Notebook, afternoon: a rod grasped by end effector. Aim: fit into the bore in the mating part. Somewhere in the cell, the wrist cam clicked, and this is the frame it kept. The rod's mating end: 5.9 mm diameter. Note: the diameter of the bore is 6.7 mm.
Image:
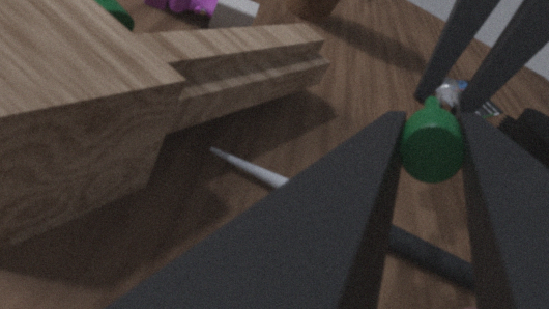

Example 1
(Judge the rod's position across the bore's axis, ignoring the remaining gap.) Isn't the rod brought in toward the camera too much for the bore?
Yes

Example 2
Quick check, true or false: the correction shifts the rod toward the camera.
False

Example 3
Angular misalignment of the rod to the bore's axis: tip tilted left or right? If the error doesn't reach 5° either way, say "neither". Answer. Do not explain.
neither

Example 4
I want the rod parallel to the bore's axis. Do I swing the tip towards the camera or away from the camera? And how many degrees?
0°

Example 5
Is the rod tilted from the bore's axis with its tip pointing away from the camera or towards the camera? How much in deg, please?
0°

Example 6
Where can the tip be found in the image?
(432, 103)

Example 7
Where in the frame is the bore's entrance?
(448, 112)

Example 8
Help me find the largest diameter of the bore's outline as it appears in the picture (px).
18 px

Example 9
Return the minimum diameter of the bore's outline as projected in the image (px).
17 px

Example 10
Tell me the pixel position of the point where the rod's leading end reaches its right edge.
(440, 103)

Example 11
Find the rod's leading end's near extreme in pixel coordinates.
(432, 96)

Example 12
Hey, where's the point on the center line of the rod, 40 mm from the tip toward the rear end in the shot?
(432, 151)

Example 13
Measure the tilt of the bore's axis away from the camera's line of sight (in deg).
20°

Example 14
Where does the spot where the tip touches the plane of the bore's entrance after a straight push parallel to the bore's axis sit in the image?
(432, 103)

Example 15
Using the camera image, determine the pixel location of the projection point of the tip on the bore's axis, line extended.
(448, 112)
